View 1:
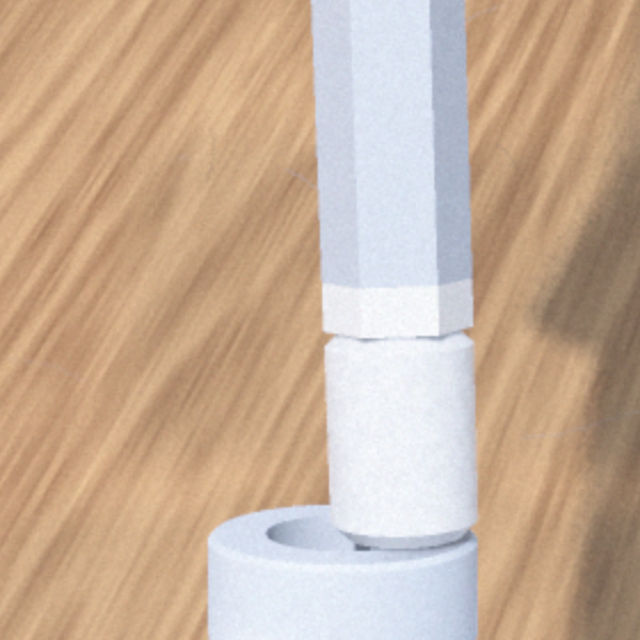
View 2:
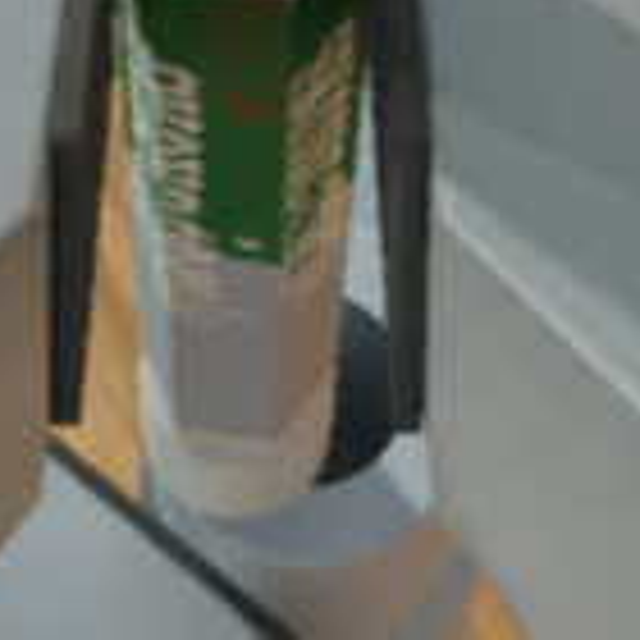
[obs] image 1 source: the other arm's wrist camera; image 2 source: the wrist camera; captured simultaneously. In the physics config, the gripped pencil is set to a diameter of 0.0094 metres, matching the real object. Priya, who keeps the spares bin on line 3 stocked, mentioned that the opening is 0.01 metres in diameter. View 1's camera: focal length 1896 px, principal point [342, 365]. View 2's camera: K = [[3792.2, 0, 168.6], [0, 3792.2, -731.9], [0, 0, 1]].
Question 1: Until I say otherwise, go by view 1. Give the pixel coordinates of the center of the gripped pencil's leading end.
[404, 534]
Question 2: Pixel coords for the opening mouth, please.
[342, 532]
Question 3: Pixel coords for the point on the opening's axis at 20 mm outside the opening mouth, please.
[342, 221]
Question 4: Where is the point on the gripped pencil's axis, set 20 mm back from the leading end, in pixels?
[395, 219]
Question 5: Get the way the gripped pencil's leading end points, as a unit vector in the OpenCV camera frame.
[0.04, 0.99, 0.14]
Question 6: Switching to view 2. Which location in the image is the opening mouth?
[309, 387]
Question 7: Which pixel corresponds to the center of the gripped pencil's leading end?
[236, 428]
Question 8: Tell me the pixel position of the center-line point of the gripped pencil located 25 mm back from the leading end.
[238, 297]
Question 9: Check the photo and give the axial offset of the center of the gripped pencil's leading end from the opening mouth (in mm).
0
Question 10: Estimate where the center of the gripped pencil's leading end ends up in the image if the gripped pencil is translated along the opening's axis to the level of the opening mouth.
[237, 429]
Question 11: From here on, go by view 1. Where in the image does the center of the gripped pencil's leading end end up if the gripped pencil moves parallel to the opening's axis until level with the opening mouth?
[404, 538]
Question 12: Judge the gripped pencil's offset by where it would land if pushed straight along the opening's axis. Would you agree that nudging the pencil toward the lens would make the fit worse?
Yes
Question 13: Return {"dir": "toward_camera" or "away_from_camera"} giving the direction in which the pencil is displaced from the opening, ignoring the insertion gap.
{"dir": "toward_camera"}
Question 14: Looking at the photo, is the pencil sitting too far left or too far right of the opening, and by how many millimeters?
Too far right, 4 mm
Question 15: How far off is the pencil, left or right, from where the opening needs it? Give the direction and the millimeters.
4 mm right
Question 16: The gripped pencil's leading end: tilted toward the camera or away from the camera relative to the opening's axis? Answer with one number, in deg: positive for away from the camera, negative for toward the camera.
0
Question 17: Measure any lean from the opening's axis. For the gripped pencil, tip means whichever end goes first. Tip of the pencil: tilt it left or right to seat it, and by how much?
Left by 2°
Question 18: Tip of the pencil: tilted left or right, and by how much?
Right by 2°
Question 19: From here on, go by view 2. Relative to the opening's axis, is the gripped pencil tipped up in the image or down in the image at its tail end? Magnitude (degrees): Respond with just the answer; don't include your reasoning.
1° up
